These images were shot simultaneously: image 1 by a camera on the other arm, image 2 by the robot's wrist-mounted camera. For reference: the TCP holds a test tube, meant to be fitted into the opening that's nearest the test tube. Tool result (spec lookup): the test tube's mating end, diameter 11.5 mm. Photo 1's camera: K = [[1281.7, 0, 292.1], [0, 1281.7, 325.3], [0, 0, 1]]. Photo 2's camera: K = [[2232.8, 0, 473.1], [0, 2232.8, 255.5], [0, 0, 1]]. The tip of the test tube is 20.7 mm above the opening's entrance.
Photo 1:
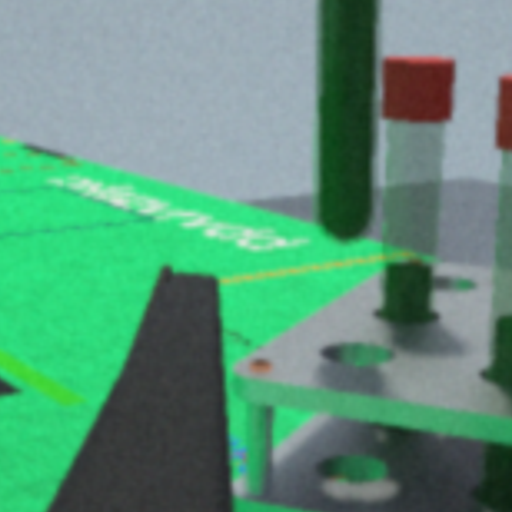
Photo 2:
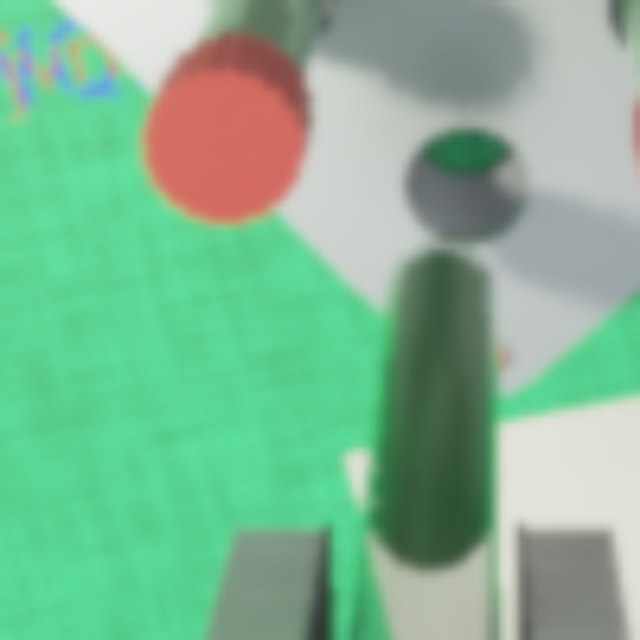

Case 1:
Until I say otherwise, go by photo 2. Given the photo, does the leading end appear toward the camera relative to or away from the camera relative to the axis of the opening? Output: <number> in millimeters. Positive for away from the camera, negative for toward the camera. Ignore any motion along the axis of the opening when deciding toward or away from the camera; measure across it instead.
2.3
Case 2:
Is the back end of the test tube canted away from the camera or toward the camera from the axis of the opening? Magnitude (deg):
1° away
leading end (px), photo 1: (344, 243)
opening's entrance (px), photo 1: (357, 353)
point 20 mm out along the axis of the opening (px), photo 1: (361, 249)
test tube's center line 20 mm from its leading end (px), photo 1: (346, 135)
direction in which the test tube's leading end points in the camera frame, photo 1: [-0.01, 0.96, 0.27]
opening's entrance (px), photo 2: (467, 186)
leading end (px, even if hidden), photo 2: (441, 273)
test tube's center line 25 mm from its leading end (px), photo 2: (437, 377)
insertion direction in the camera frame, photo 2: [0.00, -0.37, 0.93]
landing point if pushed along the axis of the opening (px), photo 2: (444, 205)
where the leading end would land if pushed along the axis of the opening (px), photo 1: (340, 350)
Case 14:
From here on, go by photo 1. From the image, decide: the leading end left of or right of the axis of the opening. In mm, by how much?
3.2 mm left
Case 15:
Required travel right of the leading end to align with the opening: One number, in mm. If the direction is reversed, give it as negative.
3.2
